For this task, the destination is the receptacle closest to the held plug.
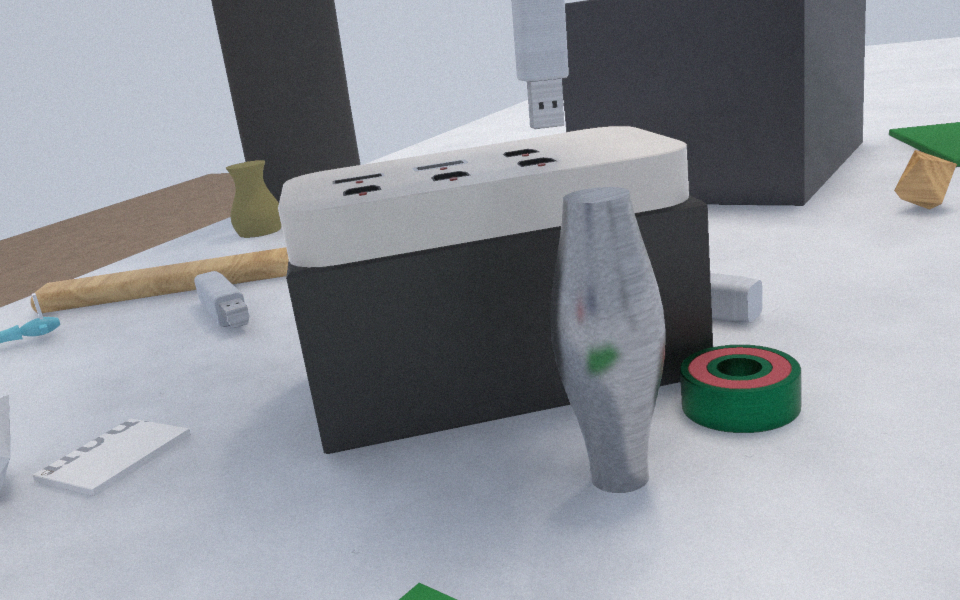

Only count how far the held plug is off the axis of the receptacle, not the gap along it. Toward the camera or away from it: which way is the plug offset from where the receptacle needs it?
Away

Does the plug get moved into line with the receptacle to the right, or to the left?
left

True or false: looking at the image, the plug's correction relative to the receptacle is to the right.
False

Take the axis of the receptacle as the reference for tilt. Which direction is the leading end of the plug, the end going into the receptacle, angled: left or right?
left
